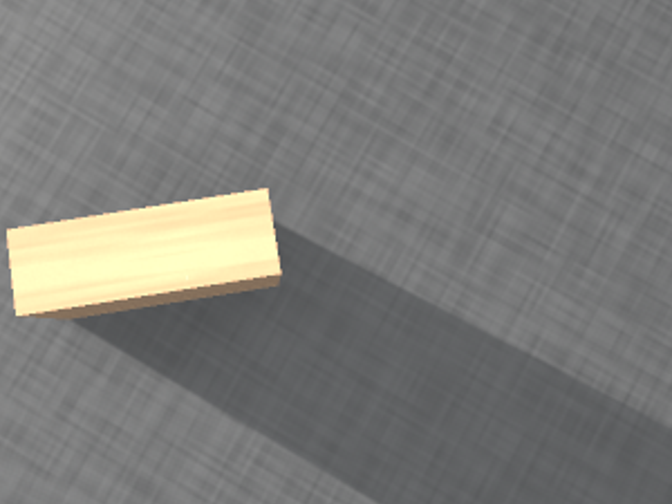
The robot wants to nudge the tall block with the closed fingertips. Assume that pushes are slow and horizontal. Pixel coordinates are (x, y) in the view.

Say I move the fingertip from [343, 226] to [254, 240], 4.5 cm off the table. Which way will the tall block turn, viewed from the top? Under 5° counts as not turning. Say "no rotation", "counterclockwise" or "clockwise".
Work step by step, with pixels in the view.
In the view, it goes mostly left.
The center of mass is at [157, 260]. Projected to the push's height, it's at [152, 257].
The push's line passes through the center of mass.
Pushing left, through the center of mass, slides it with almost no turn.
Answer: no rotation
